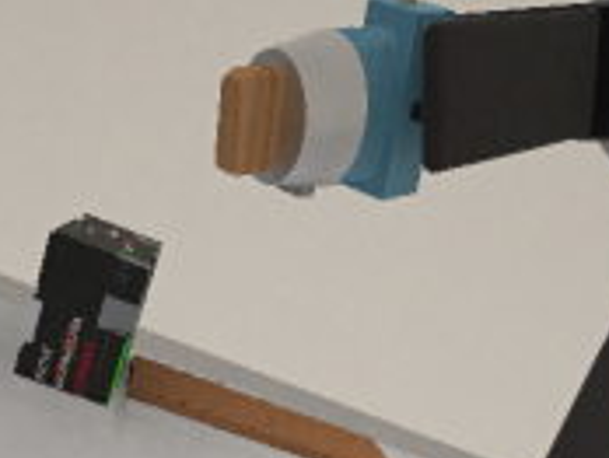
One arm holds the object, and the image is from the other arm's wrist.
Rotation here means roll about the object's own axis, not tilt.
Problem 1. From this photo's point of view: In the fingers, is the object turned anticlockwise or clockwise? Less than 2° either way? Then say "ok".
clockwise
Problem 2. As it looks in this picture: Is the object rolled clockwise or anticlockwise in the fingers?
clockwise
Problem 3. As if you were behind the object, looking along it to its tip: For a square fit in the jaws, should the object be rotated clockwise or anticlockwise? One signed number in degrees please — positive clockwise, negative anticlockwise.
15
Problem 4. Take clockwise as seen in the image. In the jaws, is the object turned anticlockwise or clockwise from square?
clockwise
